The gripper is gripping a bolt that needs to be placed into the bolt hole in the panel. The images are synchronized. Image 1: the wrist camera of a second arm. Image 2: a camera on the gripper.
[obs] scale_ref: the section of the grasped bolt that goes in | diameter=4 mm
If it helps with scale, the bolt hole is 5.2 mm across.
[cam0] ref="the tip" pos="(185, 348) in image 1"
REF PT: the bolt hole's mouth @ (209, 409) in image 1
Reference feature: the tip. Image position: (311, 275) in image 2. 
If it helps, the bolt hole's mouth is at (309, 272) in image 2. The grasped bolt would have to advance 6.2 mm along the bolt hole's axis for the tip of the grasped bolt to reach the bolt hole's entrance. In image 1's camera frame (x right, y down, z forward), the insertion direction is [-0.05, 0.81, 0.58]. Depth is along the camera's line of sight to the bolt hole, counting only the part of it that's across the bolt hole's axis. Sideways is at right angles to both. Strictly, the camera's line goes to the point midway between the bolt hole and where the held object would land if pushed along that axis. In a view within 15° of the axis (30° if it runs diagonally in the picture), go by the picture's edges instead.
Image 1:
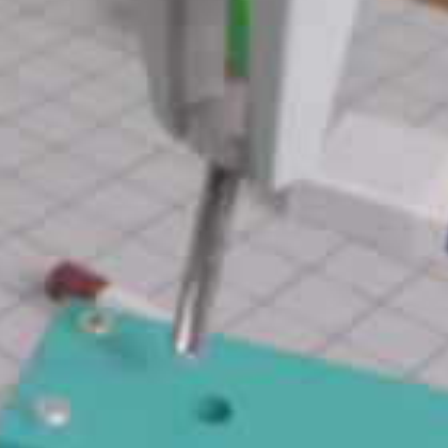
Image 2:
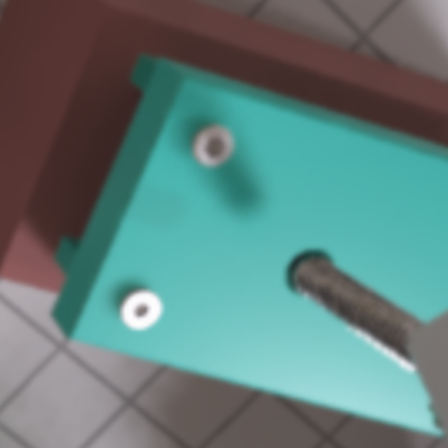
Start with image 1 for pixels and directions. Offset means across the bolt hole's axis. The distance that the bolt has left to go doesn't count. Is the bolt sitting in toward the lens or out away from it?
out
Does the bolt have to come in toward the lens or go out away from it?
in
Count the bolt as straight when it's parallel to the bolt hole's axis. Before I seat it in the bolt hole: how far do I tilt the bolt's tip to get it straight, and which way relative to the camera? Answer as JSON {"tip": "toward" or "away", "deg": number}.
{"tip": "away", "deg": 4}
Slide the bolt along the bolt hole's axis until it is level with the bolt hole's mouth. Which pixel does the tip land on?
(178, 393)
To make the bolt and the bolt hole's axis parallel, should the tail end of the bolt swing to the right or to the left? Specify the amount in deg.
3 degrees left
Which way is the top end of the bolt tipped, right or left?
It's tipped right.
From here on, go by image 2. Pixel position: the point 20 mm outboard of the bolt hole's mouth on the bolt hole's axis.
(418, 369)
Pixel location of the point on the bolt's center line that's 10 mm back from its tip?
(373, 316)
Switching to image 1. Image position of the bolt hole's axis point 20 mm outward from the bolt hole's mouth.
(235, 259)
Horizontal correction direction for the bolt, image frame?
right
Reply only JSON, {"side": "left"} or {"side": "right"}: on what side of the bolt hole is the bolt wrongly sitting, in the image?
{"side": "left"}
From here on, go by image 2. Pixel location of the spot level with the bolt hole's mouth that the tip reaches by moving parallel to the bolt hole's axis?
(282, 248)
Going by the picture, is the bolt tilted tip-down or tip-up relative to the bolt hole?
tip-down
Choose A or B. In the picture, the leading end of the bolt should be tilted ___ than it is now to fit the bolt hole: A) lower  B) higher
B
